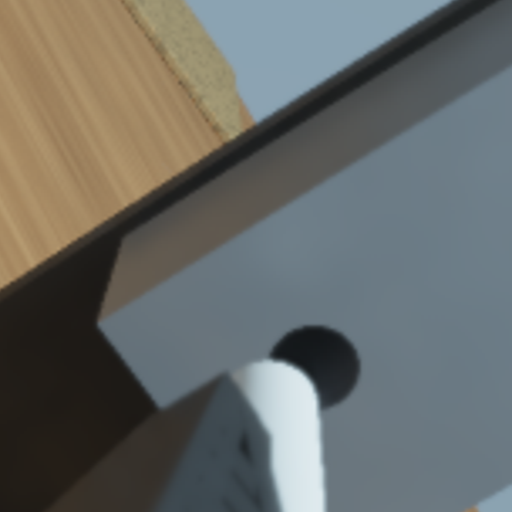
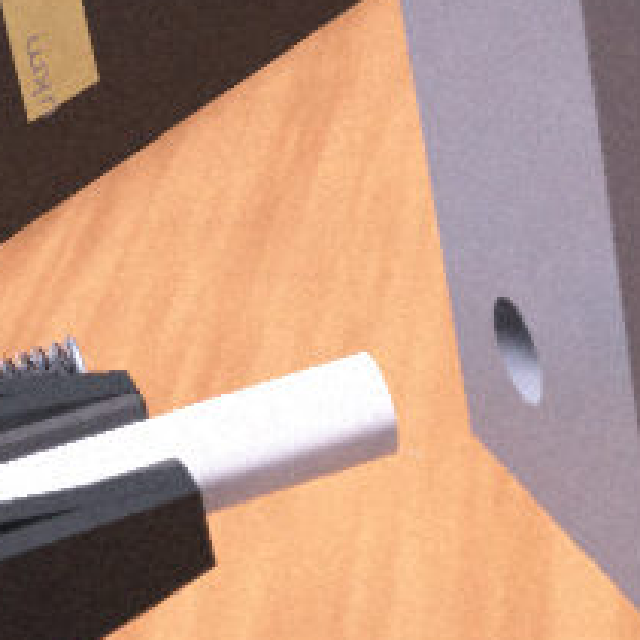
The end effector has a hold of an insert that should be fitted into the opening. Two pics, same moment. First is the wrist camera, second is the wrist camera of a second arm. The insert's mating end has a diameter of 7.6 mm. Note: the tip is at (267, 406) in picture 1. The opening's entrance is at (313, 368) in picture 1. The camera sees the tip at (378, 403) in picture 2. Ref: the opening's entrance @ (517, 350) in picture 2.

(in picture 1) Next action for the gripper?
Shift the insert 4 mm to the right and 2 mm further from the camera. Then slide it straight in.
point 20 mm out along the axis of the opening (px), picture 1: (321, 487)
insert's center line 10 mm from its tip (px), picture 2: (248, 444)
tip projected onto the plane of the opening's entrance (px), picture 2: (504, 364)
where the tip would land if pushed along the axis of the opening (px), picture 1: (267, 353)
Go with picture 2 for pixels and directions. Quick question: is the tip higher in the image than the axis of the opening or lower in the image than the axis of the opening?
lower
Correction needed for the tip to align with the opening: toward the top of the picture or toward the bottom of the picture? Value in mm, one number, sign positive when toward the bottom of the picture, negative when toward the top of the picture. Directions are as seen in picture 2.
-1
